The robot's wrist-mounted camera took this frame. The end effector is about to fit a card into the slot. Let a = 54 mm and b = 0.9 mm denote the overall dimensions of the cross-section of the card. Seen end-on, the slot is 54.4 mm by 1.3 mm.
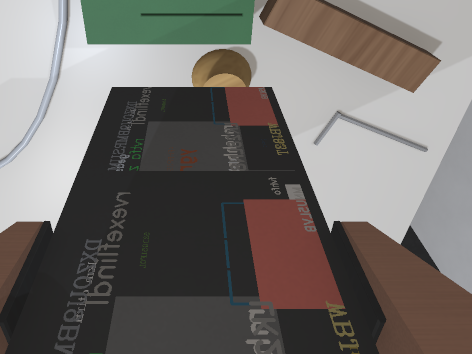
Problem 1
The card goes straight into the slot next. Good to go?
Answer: Yes. It's lined up and straight, so slide it straight in.
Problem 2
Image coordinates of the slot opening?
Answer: (191, 14)
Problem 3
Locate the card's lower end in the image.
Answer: (191, 87)
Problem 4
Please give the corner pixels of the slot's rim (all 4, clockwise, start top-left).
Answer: (142, 13), (240, 13), (240, 15), (143, 15)
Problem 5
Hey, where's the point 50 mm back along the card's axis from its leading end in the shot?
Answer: (191, 191)
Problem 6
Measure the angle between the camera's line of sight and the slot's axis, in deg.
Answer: 17°
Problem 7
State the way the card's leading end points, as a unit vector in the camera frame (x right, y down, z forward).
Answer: [0.00, -0.52, 0.85]
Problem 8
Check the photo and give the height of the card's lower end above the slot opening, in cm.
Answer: 8.45 cm
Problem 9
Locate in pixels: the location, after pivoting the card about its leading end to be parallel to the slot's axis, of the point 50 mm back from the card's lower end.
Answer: (191, 191)
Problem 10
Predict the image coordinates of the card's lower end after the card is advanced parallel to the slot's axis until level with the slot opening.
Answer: (191, 14)
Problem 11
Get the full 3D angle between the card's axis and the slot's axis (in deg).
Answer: 0°
